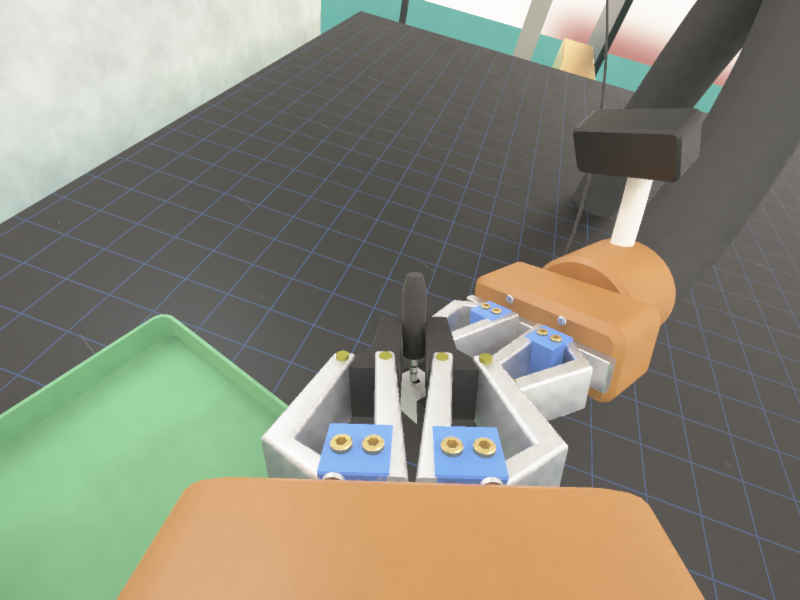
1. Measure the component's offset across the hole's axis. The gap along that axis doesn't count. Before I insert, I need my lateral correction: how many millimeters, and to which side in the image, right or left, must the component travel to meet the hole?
1 mm, right
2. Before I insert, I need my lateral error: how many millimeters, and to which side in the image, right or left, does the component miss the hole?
1 mm, left
